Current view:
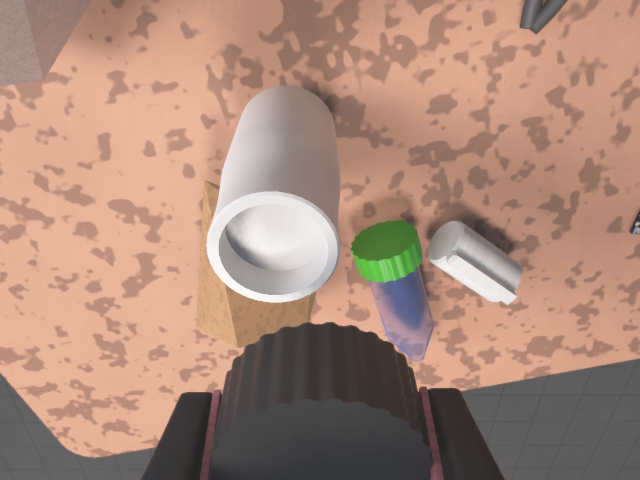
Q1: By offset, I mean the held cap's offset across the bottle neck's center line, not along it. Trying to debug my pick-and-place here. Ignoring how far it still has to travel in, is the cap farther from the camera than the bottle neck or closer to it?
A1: Farther

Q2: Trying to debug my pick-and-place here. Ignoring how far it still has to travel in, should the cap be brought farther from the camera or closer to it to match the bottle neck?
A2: Closer

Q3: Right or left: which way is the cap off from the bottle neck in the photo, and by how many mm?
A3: Right, 12.5 mm

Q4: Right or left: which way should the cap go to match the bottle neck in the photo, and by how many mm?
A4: Left, 12.5 mm
